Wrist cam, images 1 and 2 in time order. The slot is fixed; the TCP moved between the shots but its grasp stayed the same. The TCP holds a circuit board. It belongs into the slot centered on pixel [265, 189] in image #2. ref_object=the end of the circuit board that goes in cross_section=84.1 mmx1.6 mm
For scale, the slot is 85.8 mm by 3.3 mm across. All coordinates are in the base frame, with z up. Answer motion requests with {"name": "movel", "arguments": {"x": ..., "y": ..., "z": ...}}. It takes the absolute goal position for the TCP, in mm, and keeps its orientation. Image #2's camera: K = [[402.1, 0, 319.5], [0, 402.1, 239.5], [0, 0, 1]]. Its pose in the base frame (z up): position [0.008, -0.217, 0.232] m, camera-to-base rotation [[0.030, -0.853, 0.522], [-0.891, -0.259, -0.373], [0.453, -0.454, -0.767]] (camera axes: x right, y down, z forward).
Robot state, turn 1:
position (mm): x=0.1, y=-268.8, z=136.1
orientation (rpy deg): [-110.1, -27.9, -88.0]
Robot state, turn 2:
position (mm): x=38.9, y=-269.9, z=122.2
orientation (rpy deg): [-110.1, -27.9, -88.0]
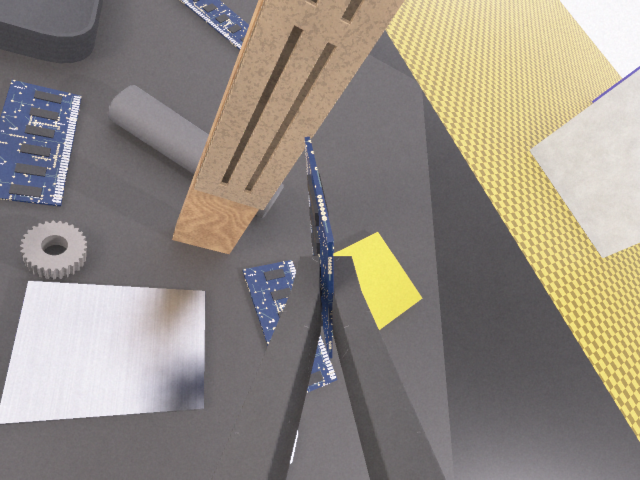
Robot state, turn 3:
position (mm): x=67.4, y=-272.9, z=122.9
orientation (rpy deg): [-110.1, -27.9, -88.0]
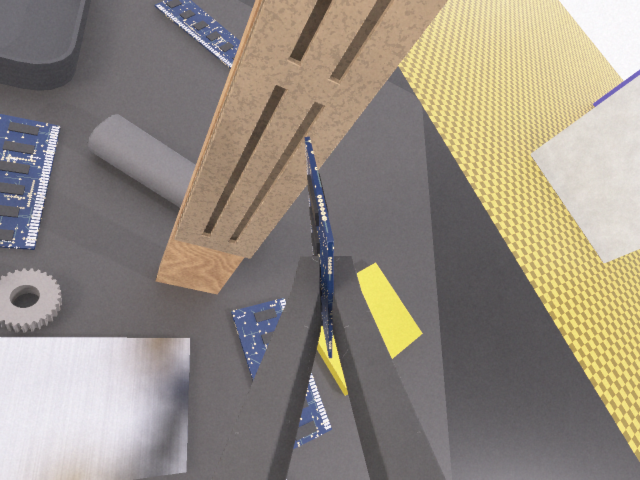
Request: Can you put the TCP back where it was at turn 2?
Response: {"name": "movel", "arguments": {"x": 38.9, "y": -269.9, "z": 122.2}}
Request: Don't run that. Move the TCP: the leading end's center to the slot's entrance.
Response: {"name": "movel", "arguments": {"x": 74.9, "y": -253.0, "z": 124.8}}
